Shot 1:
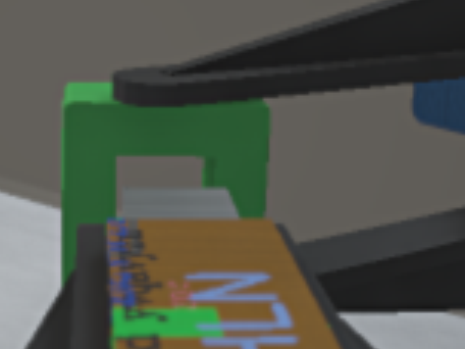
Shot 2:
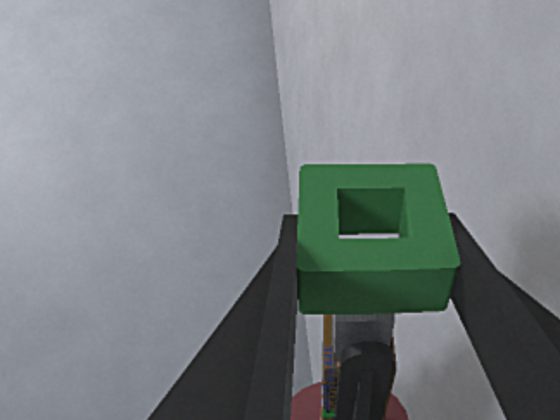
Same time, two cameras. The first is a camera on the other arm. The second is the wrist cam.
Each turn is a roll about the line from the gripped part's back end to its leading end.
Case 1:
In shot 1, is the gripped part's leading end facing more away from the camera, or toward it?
toward
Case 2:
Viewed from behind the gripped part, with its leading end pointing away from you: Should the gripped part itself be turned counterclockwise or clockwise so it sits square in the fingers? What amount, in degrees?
0°
